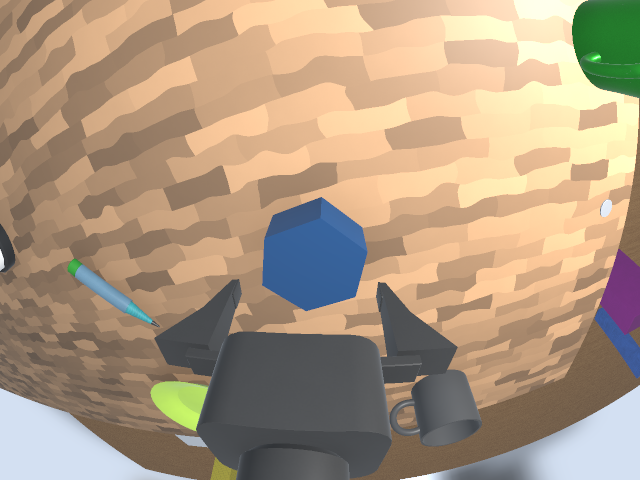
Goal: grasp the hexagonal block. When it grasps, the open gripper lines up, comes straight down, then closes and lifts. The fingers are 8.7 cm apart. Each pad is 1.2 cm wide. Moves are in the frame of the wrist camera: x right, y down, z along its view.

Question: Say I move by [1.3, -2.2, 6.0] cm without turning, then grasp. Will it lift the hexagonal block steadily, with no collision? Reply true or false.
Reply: false

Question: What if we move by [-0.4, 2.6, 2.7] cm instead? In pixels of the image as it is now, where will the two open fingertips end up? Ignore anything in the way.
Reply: [245, 315] and [363, 318]

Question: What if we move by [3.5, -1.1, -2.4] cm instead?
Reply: [291, 274] and [443, 275]

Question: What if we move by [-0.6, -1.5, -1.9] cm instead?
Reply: [221, 266] and [372, 269]

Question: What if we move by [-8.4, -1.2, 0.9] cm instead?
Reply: [138, 264] and [247, 269]
